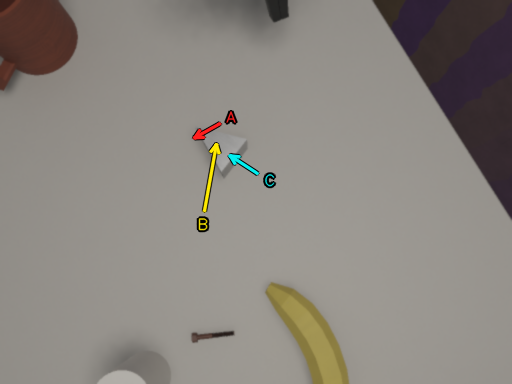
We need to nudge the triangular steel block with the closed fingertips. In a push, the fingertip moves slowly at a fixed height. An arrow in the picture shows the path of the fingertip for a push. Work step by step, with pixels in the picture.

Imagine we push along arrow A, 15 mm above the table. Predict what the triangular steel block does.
Center of mass: (222, 150)
Path: (219, 123) to (194, 137)
Looking along the push, its line passes 24 mm right of the center of mass.
Pushing on the right turns it counterclockwise.
Answer: It slides, and turns counterclockwise by about 20° (seen from above).
